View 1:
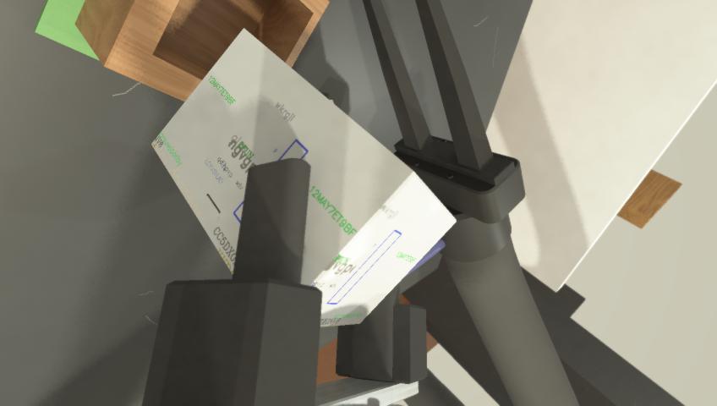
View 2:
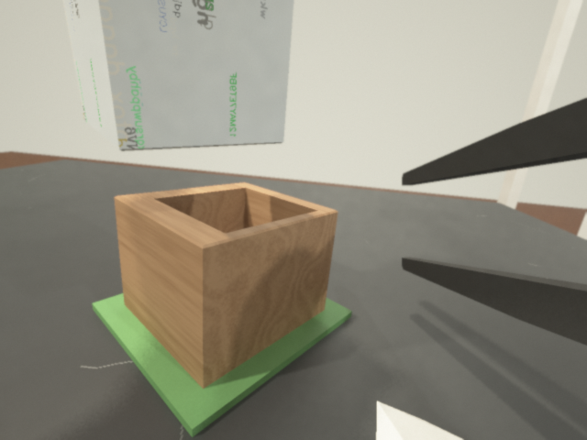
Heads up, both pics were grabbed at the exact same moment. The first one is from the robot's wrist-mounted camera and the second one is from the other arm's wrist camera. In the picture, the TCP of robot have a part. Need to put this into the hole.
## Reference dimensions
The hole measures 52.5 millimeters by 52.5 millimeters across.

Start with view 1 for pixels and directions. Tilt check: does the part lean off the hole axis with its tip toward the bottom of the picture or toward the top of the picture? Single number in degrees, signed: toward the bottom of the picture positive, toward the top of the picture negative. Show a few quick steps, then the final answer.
Tip at (247, 120)
50 mm back along its center line: (317, 197)
If it were straight, that would be at (317, 186)
The difference has a component of 11.0 px toward the bottom of the picture
At about 2.21 px/mm, that's 11.0 / 2.21 = 5.0 mm
Its rear end leans asin(5.0 / 50) = 6° that way, so its tip points toward the top of the picture
Final answer: -6
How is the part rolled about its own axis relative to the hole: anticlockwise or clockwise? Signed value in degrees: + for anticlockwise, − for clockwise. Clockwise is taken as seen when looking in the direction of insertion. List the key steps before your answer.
Across its tip, its midline runs from (208, 166) to (287, 72)
Matched to the hole, that would run from (216, 169) to (281, 67)
So it's rolled about 8° clockwise
Final answer: -8
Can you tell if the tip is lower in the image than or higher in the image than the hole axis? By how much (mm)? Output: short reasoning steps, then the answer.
Tip at (247, 120), hole at (241, 31)
Gap along the axis ≈ 31.0 mm
Pushed straight in, it lands at (215, 90)
Its miss has a component of 49.5 px toward the bottom of the picture
Scale that way ≈ 2.31 px/mm
Offset = 49.5 / 2.31 = 21.4 mm
Final answer: 21.4 mm lower
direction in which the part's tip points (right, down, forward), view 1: [-0.62, -0.62, 0.48]
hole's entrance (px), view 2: (238, 204)
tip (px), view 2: (182, 132)
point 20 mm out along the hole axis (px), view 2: (239, 160)
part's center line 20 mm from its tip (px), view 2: (179, 70)
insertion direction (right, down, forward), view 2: [-0.09, 0.95, 0.31]
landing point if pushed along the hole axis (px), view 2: (184, 216)
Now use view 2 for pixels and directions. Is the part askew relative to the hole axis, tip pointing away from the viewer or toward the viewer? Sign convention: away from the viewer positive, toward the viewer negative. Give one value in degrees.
6
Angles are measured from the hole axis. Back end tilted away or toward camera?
toward
